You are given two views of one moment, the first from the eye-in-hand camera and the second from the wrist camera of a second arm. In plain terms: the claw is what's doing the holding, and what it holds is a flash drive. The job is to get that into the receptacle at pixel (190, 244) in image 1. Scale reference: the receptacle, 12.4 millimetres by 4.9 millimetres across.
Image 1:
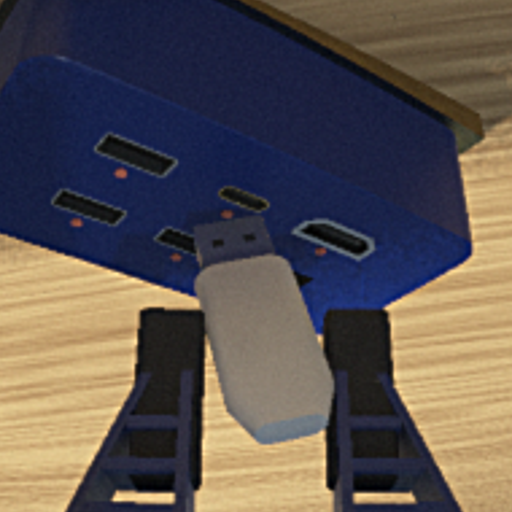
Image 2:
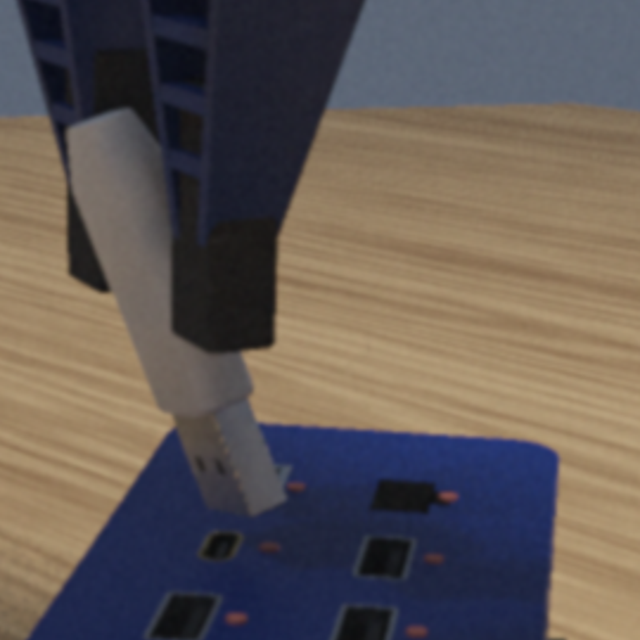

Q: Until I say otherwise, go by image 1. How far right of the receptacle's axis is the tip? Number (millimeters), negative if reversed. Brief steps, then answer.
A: Tip at (227, 229), receptacle at (190, 244)
Gap along the axis ≈ 5.2 mm
Pushed straight in, it lands at (228, 204)
Its miss has a component of 36.6 px right
Scale that way ≈ 5.53 px/mm
Offset = 36.6 / 5.53 = 6.6 mm
Answer: +6.6

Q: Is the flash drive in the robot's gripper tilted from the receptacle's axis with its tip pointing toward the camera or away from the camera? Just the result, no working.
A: away

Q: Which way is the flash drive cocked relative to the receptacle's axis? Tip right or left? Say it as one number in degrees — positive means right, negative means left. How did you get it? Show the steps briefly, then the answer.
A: Tip at (227, 229)
30 mm back along its center line: (268, 357)
If it were straight, that would be at (223, 393)
The difference has a component of 40.7 px right
At about 6.69 px/mm, that's 40.7 / 6.69 = 6.1 mm
Its tail end leans asin(6.1 / 30) = 12° that way, so its tip points left
Answer: -12

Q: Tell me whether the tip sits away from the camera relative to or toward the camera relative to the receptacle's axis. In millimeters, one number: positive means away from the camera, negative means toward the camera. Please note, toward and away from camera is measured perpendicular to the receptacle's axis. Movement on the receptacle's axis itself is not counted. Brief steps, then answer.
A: Image 1: tip at (227, 229), receptacle at (190, 244)
Image 2: tip at (247, 505), receptacle at (385, 557)
Let g be the gap along the axis, d the offset away from image 1's camera, and s the offset to the right in image 1
s ≈ 6.6 mm
In image 1 it looks -2.8 mm out along the axis: 0.85 g + 0.53 d - 0.01 s = -2.8
In image 2 it looks -15.0 mm across the axis (right is positive): 0.9 d - 0.44 s = -15.0
Solving: g = 5.2 mm, d = -13.4 mm
Answer: -13.4

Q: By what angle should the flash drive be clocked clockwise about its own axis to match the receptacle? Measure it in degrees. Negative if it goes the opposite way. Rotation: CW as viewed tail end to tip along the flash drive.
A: +36

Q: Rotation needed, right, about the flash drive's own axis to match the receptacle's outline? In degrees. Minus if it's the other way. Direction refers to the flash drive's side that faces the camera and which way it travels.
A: +36

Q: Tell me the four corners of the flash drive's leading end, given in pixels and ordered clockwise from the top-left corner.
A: (192, 225), (261, 213), (262, 233), (194, 245)

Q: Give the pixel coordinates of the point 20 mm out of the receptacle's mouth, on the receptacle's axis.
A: (185, 340)

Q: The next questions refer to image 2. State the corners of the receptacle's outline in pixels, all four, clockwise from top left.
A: (368, 536), (412, 539), (402, 579), (355, 575)

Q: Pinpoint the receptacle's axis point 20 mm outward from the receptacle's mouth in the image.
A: (392, 378)

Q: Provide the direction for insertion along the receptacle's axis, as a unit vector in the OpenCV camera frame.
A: [-0.04, 0.95, 0.30]

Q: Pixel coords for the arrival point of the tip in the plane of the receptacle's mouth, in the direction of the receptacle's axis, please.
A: (246, 551)

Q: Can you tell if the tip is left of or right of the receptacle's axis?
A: left
